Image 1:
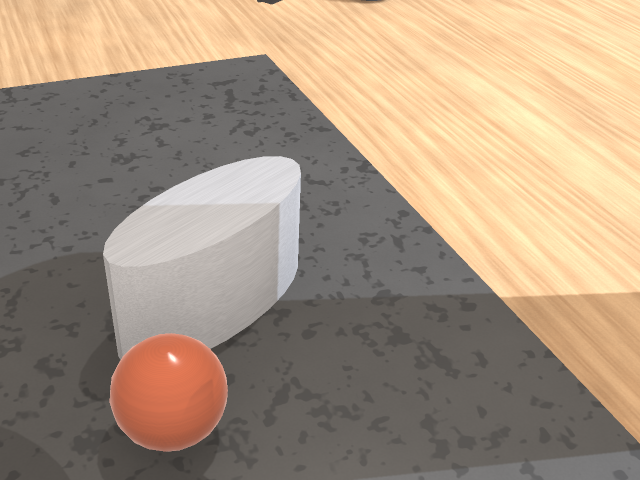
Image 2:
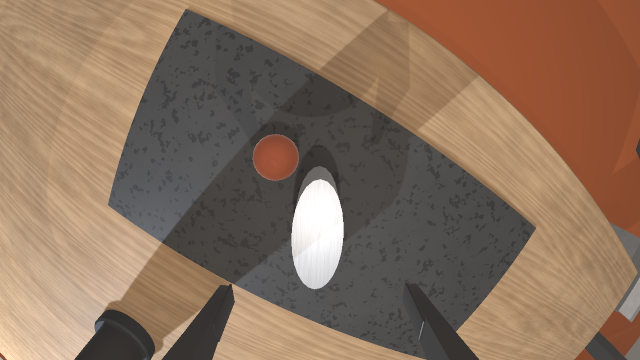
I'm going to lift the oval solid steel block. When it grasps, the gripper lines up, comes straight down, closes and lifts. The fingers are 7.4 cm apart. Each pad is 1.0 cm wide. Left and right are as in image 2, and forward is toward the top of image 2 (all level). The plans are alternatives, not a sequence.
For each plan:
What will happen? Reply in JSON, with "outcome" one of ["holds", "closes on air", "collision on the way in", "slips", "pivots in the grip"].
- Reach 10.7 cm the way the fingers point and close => {"outcome": "holds"}
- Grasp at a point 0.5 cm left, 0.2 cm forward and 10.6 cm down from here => {"outcome": "holds"}
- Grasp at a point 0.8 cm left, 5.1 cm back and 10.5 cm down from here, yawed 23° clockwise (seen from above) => {"outcome": "slips"}
